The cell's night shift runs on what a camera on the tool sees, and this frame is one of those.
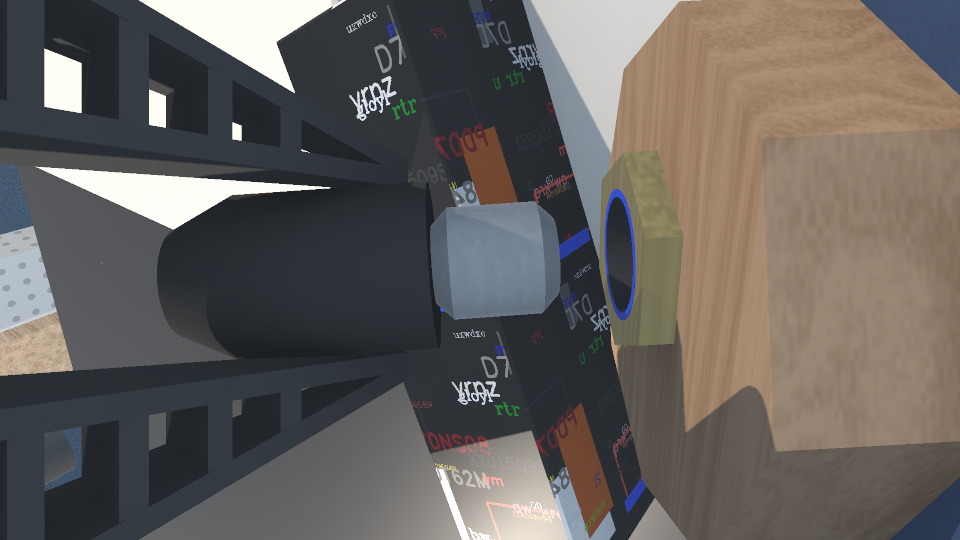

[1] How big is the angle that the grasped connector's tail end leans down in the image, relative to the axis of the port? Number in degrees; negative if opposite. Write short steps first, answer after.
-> Leading end at x=554, y=256
30 mm back along its center line: x=295, y=274
If it were straight, that would be at x=295, y=269
The difference has a component of 4.7 px down in the image
At about 8.67 px/mm, that's 4.7 / 8.67 = 0.5 mm
Its tail end leans asin(0.5 / 30) = 1° that way, so its leading end points up in the image
So: 1
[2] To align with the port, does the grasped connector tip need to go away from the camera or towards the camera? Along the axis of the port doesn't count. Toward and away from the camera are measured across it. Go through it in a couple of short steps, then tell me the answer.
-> Leading end at x=554, y=256, port at x=618, y=254
Gap along the axis ≈ 7.7 mm
Pushed straight in, it lands at x=620, y=252
Its miss has a component of 2.4 px towards the camera
Scale that way ≈ 1.96 px/mm
Offset = 2.4 / 1.96 = 1.2 mm
So: Away
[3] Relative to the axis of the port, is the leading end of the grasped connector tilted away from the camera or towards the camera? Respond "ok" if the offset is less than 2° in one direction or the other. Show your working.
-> Leading end at x=554, y=256
30 mm back along its center line: x=295, y=274
If it were straight, that would be at x=295, y=269
The difference has a component of 0.1 px towards the camera
At about 2.4 px/mm, that's 0.1 / 2.4 = 0.0 mm
Its tail end leans asin(0.0 / 30) = 0° that way
So: ok
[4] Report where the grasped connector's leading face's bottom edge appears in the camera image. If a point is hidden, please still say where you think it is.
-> x=557, y=294
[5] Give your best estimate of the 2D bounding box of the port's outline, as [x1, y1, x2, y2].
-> [606, 196, 633, 312]
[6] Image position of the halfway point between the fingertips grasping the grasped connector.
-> x=397, y=270
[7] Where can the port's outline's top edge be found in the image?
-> x=615, y=197
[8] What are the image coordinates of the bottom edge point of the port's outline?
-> x=621, y=312
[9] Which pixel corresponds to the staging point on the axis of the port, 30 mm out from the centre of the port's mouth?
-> x=364, y=268
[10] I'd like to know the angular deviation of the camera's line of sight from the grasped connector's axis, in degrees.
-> 83
